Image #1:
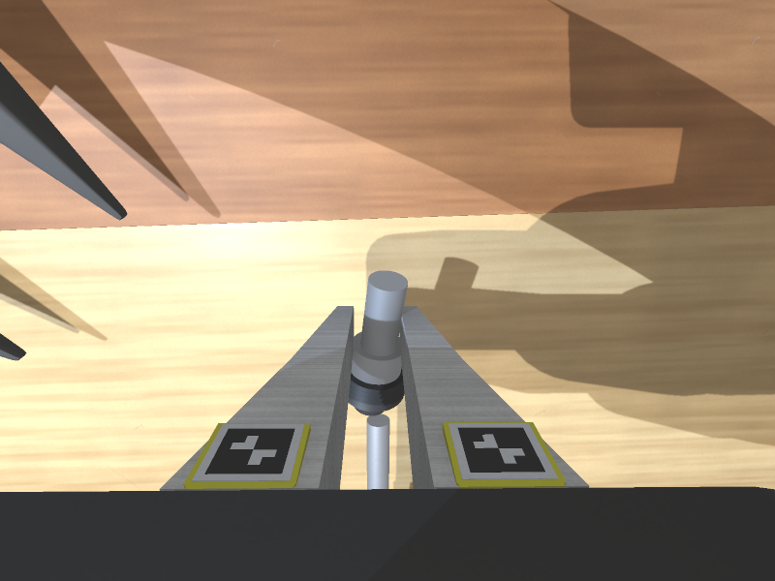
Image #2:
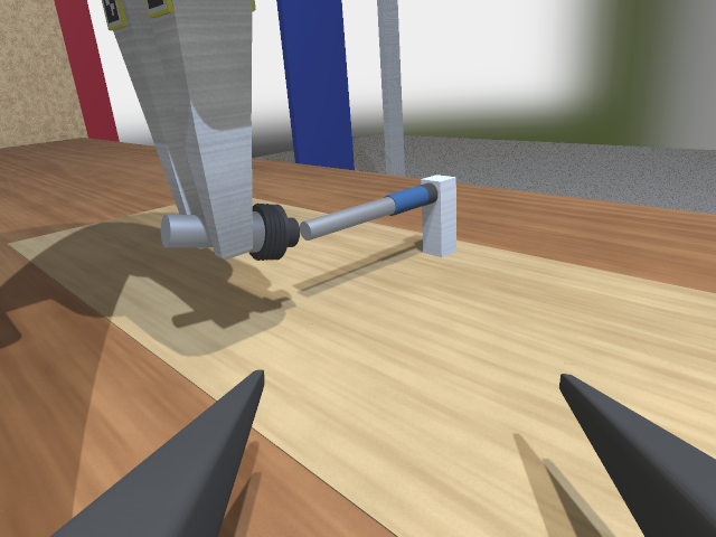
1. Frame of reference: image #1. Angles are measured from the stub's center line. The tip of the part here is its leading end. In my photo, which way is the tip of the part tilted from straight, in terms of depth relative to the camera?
Away from the camera

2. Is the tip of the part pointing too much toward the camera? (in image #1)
No

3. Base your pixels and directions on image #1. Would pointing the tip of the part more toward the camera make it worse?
No

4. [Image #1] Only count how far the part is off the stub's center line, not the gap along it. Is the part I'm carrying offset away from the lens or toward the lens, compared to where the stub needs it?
It's offset toward the lens.

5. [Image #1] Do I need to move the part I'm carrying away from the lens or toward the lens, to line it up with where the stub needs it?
I need to move it away from the lens.

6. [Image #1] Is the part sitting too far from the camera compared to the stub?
No

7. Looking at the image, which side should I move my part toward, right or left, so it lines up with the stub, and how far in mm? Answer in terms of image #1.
Right, 3.5 mm

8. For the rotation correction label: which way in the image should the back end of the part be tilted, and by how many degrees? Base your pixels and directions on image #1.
Left, 6°

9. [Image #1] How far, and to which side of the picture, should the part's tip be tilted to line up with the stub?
6° to the right
